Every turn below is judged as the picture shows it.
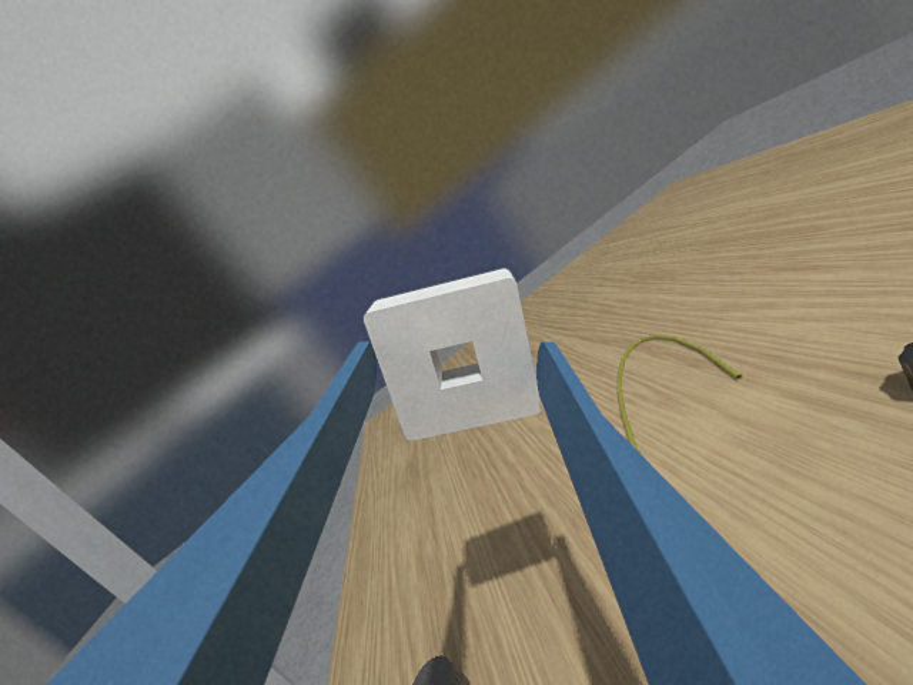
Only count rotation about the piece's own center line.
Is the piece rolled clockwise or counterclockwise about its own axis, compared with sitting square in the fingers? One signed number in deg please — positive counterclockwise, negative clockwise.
14.2
